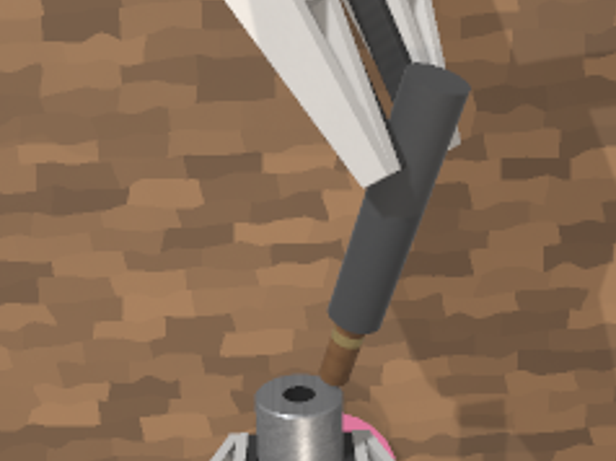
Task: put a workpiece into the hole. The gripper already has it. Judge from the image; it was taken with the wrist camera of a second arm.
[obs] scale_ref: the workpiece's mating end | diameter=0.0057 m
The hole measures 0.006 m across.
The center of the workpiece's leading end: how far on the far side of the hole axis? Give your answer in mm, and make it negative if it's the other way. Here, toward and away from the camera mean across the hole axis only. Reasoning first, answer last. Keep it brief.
Tip at (333, 376), hole at (299, 394)
Gap along the axis ≈ 1.7 mm
Pushed straight in, it lands at (333, 384)
Its miss has a component of 8.8 px away from the camera
Scale that way ≈ 2.65 px/mm
Offset = 8.8 / 2.65 = 3.3 mm
Answer: 3.3
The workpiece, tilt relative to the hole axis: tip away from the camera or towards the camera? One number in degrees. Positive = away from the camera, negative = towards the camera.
11
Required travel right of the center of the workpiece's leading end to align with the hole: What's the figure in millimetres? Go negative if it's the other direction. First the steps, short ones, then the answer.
Tip at (333, 376), hole at (299, 394)
Gap along the axis ≈ 1.7 mm
Pushed straight in, it lands at (333, 384)
Its miss has a component of 34.6 px right
Scale that way ≈ 5.46 px/mm
Offset = 34.6 / 5.46 = 6.3 mm
Answer: -6.3
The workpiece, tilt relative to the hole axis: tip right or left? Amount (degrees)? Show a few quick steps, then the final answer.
Tip at (333, 376)
50 mm back along its center line: (424, 118)
If it were straight, that would be at (333, 87)
The difference has a component of 87.1 px right
At about 6.7 px/mm, that's 87.1 / 6.7 = 13.0 mm
Its tail end leans asin(13.0 / 50) = 15° that way, so its tip points left
Answer: 15 deg left
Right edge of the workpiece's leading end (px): (348, 379)
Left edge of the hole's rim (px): (282, 394)
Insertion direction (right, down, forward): [0.01, 0.84, 0.54]
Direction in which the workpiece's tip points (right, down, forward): [-0.25, 0.69, 0.67]
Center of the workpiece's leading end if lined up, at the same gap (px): (298, 385)
